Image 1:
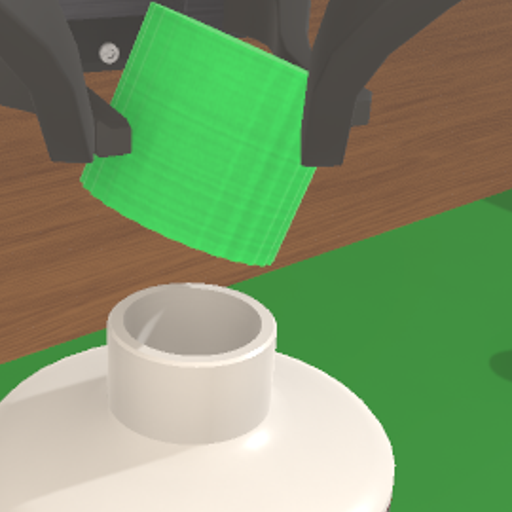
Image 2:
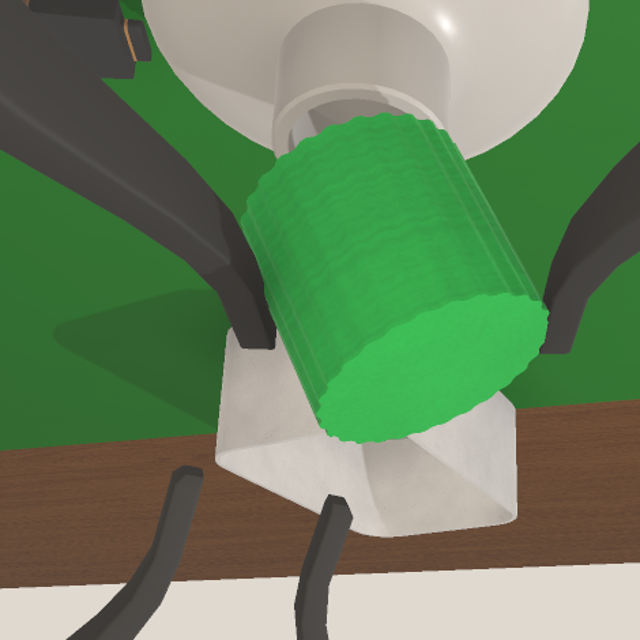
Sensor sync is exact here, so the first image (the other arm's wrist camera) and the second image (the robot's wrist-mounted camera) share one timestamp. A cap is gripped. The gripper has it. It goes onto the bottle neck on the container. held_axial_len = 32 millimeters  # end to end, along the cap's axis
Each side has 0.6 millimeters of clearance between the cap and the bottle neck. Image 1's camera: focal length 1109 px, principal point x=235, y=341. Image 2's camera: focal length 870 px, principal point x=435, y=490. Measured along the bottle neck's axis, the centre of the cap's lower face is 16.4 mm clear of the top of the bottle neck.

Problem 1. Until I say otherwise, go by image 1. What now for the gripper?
Swing the cap's back end 21 degrees left and 13 degrees to the near side, pivoting on its leading end. Move the cap 3 mm right and 7 mm to the near side. Then slide it straight on.
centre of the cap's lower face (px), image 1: x=178, y=219
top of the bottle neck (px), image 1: x=192, y=320
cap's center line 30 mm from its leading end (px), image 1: x=247, y=58
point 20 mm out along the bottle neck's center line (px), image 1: x=196, y=216
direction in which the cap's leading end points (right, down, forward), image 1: [-0.40, 0.88, 0.26]
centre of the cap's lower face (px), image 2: x=353, y=207
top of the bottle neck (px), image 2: x=361, y=152
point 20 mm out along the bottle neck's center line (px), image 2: x=356, y=254
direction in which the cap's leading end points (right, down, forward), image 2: [-0.40, -0.86, 0.31]
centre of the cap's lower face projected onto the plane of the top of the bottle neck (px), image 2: x=357, y=121
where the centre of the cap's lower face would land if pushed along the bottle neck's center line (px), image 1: x=175, y=301

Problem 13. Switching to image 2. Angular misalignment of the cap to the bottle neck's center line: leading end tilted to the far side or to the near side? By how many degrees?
far side, 5 degrees
